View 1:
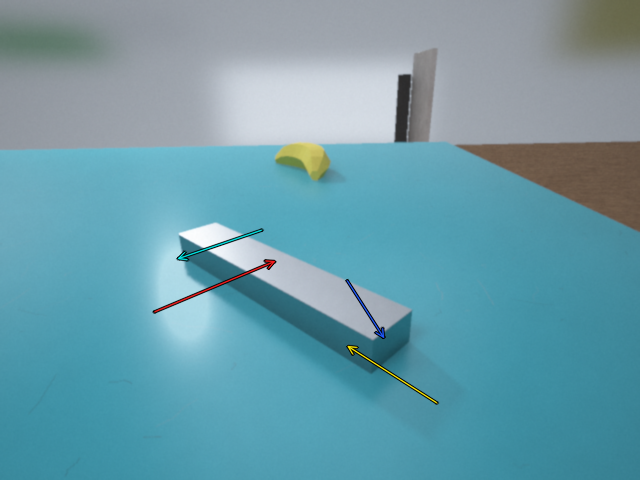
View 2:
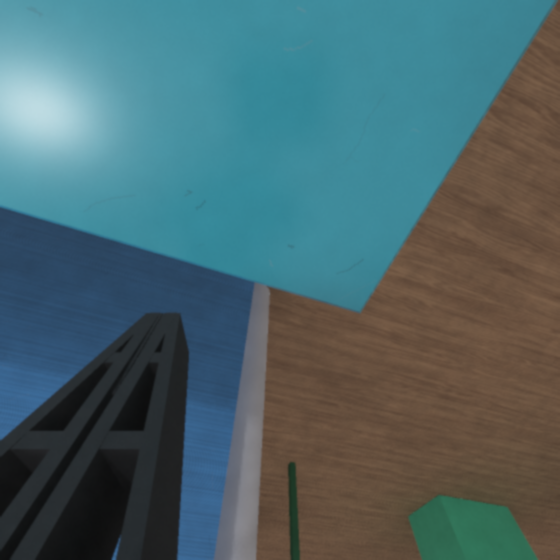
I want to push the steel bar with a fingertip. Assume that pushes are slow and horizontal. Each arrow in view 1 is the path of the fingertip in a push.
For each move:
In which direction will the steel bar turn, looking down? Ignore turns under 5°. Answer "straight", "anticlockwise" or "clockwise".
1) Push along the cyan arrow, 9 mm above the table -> anticlockwise
